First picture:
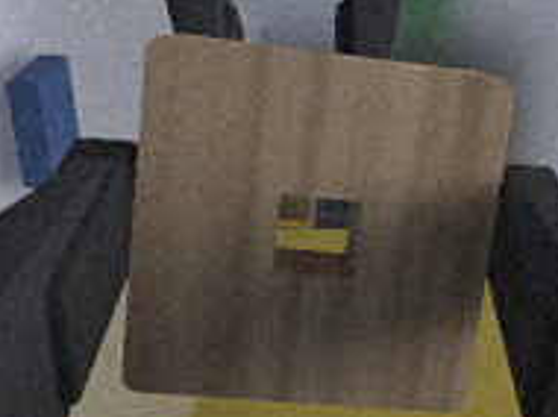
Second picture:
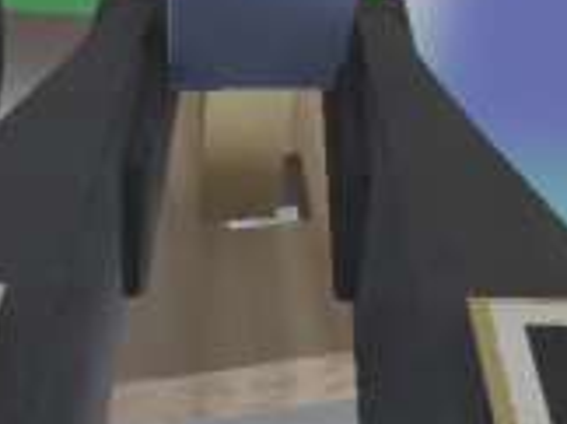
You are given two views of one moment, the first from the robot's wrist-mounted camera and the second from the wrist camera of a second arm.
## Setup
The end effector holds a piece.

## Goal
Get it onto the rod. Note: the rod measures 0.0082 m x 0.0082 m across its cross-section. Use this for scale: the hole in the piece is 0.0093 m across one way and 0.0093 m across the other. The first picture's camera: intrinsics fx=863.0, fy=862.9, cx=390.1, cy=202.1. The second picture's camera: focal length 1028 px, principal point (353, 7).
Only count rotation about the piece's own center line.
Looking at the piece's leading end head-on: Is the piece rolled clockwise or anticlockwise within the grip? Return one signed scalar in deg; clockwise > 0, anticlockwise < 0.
-3
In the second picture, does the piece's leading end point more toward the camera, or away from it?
toward
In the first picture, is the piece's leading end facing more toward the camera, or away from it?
away
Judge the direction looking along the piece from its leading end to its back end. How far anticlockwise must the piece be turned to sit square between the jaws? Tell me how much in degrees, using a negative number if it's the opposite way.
-3
